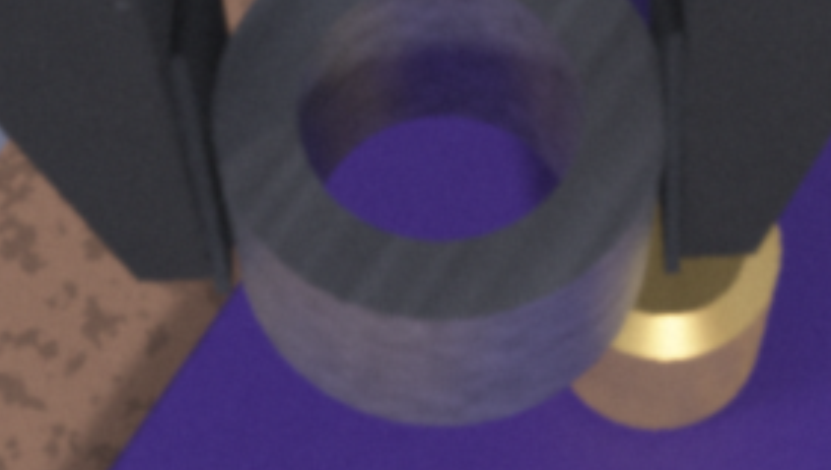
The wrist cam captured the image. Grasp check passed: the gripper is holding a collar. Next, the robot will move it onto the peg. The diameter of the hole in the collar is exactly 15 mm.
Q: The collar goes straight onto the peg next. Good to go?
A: Not yet. Tilt the collar's back end 2.4° left and 5.4° toward the camera, pivoting on its leading end. Shift the collar 13.0 mm right and 0.9 mm away from the camera. Then guide it straight on.

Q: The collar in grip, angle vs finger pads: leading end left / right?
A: Left
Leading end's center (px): (443, 232)
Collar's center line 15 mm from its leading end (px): (441, 120)
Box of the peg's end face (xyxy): [582, 158, 748, 316]
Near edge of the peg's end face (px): (668, 316)
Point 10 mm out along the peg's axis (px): (671, 182)
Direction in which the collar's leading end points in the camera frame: [-0.01, 0.42, 0.91]

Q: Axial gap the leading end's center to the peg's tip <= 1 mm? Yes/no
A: No
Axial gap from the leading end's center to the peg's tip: 4.7 mm
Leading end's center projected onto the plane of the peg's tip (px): (447, 256)
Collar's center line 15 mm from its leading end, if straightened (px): (429, 145)
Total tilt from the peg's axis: 5.9°
